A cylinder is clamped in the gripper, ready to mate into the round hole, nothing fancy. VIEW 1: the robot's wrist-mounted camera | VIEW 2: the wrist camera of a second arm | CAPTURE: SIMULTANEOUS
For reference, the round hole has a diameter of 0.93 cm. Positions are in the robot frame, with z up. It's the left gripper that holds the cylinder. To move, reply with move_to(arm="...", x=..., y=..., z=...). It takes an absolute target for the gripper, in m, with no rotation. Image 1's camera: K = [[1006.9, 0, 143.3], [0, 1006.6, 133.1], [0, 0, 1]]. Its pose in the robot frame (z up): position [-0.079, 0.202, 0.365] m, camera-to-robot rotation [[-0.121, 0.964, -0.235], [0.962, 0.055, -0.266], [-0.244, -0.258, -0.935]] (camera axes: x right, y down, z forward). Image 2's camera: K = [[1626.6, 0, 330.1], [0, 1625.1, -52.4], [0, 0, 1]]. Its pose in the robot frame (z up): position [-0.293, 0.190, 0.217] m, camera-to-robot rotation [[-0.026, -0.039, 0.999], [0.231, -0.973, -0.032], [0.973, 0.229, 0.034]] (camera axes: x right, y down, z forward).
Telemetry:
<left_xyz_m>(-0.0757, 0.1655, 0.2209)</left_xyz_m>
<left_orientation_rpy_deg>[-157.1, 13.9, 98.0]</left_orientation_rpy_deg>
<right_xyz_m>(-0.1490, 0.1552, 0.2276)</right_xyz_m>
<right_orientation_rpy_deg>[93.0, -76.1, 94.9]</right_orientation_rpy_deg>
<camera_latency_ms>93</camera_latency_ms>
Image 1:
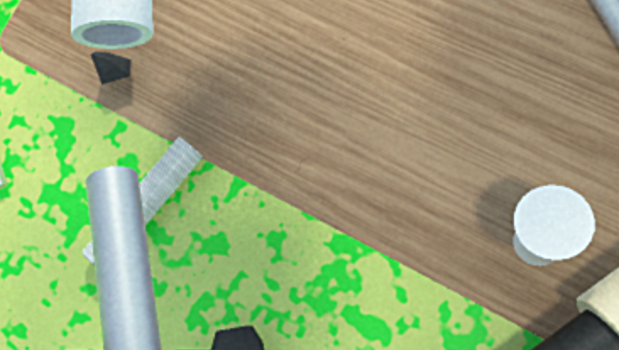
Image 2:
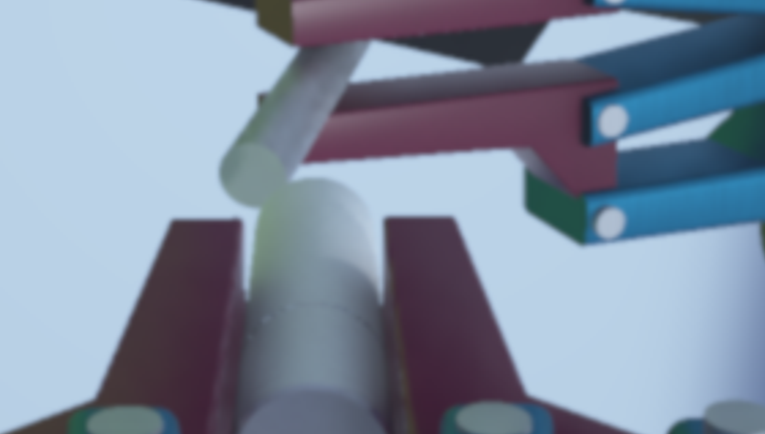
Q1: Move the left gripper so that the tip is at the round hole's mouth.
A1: move_to(arm="left", x=-0.0964, y=0.1648, z=0.2281)

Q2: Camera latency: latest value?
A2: 93 ms
